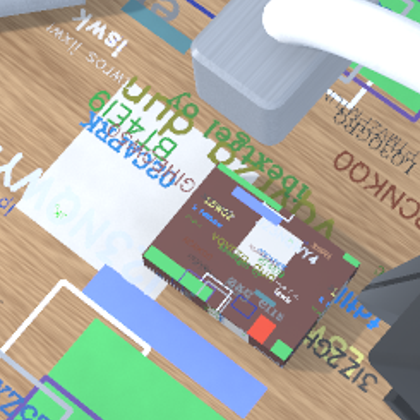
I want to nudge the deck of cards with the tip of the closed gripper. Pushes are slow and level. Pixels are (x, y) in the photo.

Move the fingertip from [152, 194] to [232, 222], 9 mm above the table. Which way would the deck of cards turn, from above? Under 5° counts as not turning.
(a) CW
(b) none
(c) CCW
a

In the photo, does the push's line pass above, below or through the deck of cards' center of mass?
Above it

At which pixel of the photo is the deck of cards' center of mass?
[250, 264]
